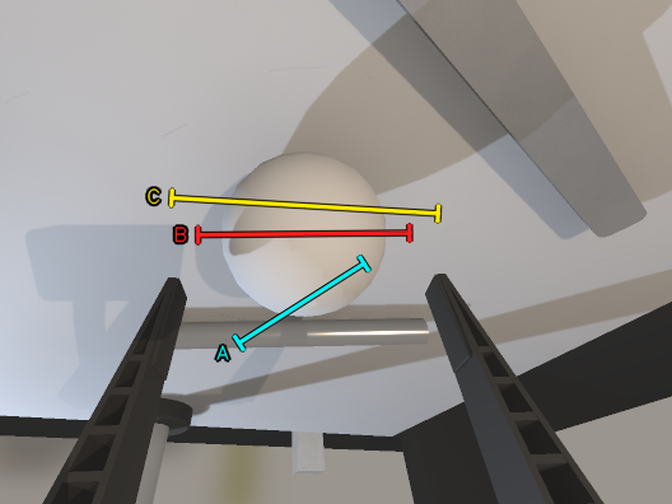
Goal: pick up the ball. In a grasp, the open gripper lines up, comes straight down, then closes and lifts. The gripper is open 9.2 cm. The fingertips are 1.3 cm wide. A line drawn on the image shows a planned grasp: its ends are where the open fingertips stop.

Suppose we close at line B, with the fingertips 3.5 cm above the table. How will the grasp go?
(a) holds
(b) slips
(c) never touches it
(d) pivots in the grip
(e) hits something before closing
a
